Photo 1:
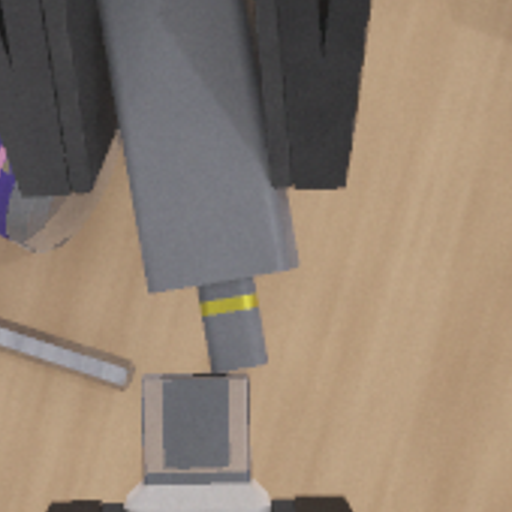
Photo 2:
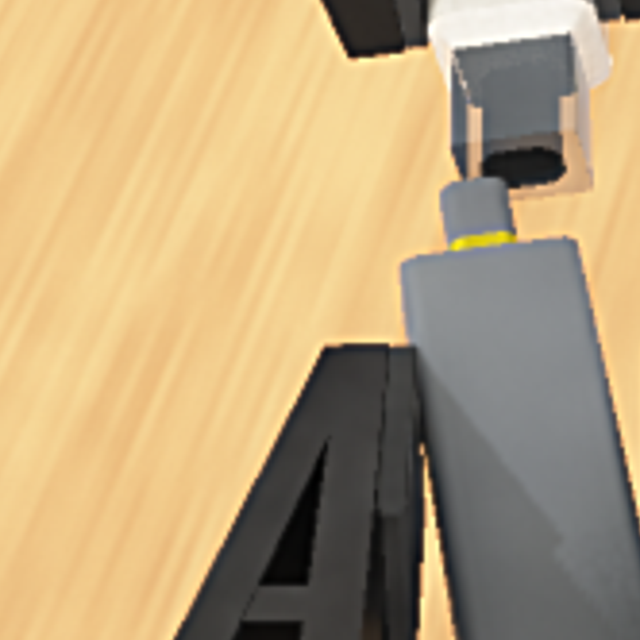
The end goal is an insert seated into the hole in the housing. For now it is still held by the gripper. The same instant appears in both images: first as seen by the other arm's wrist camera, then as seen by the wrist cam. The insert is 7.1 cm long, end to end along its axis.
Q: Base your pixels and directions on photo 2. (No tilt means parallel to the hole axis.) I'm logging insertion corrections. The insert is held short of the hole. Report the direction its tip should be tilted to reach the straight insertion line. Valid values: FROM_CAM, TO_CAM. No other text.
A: TO_CAM
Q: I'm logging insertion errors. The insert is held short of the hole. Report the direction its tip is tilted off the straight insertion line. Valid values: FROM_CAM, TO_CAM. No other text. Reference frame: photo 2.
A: FROM_CAM
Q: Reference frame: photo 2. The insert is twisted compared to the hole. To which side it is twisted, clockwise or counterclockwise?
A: Clockwise
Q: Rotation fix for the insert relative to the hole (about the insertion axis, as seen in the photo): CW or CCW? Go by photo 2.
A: CCW
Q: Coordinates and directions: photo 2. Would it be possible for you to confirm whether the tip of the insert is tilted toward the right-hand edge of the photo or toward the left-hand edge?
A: It is tilted toward the left-hand edge.
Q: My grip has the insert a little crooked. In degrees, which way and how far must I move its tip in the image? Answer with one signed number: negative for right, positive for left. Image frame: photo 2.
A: -9°
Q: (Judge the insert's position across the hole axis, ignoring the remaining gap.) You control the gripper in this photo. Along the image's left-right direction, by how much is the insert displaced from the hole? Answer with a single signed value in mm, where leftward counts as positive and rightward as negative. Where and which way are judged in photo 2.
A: +3 mm
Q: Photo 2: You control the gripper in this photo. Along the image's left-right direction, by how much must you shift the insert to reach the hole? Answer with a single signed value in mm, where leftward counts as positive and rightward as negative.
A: -3 mm
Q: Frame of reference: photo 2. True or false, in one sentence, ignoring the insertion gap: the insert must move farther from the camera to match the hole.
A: False, it must not move farther from the camera.
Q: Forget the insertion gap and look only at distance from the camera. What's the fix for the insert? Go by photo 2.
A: Move it toward the camera.
